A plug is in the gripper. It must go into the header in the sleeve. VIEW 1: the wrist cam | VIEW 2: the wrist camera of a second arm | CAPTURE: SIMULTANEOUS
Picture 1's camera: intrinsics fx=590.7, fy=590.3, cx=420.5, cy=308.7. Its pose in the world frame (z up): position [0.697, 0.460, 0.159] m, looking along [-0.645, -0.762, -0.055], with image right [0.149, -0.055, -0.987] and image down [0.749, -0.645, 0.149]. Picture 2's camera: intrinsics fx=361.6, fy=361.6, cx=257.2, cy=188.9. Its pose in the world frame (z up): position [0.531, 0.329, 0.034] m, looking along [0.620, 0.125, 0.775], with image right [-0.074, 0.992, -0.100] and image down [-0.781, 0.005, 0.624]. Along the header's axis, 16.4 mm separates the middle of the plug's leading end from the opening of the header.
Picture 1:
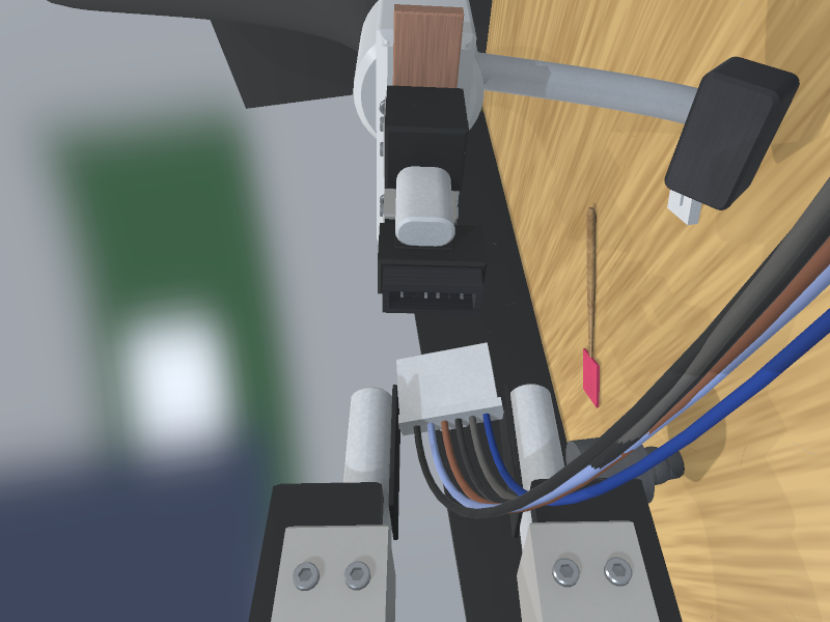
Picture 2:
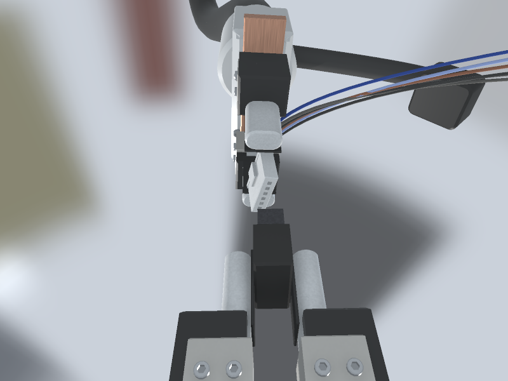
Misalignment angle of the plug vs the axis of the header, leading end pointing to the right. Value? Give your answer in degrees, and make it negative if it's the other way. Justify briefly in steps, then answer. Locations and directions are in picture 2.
Leading end at (264, 196)
10 mm back along its center line: (261, 178)
If it were straight, that would be at (263, 179)
The difference has a component of 2.4 px to the left
At about 2.39 px/mm, that's 2.4 / 2.39 = 1.0 mm
Its rear end leans asin(1.0 / 10) = 6° that way, so its leading end points to the right
Final answer: 6

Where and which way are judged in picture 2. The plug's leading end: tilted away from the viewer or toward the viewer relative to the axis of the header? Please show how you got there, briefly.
Leading end at (264, 196)
10 mm back along its center line: (261, 178)
If it were straight, that would be at (263, 179)
The difference has a component of 1.3 px toward the viewer
At about 1.78 px/mm, that's 1.3 / 1.78 = 0.7 mm
Its rear end leans asin(0.7 / 10) = 4° that way, so its leading end points away from the viewer
Final answer: Away

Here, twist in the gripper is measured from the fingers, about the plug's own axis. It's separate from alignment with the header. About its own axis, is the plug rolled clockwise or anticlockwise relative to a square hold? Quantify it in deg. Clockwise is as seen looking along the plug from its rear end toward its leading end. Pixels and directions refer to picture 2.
11 degrees anticlockwise

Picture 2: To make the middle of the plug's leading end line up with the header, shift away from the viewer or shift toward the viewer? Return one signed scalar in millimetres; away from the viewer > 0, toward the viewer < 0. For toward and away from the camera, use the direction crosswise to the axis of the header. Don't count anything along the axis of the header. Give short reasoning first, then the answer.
Picture 2: leading end at (264, 196), header at (269, 231)
Picture 1: leading end at (443, 356), header at (432, 301)
Let g be the gap along the axis, d the offset away from picture 2's camera, and s the offset to the right in picture 2
s ≈ -1.6 mm
In picture 2 it looks 14.1 mm out along the axis: 0.77 g - 0.64 d = 14.1
In picture 1 it looks 2.1 mm across the axis (right is positive): -0.99 d + 0.12 s = 2.1
Solving: g = 16.4 mm, d = -2.3 mm
Final answer: 2.3

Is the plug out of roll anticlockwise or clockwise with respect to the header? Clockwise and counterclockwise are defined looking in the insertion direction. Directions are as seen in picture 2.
Anticlockwise
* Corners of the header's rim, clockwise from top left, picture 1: (389, 291), (476, 293), (473, 310), (388, 308)
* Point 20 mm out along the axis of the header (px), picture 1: (434, 364)
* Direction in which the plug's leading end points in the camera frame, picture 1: [-0.08, -0.78, 0.62]
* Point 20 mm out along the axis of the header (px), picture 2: (268, 193)
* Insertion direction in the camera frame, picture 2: [0.01, 0.69, -0.72]
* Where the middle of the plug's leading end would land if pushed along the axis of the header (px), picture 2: (265, 227)
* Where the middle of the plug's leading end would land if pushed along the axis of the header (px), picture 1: (440, 306)

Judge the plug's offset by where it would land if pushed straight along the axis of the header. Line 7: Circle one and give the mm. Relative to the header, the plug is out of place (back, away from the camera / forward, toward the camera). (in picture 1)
Back, away from the camera, 1.9 mm

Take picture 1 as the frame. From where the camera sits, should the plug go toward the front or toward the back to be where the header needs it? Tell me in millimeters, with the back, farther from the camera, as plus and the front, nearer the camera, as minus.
-1.9 mm

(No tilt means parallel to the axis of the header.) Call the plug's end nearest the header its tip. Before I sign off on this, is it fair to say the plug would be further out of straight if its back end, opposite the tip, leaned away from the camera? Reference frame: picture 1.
Yes

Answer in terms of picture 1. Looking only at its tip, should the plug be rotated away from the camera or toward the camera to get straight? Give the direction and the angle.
Away from the camera, 6°
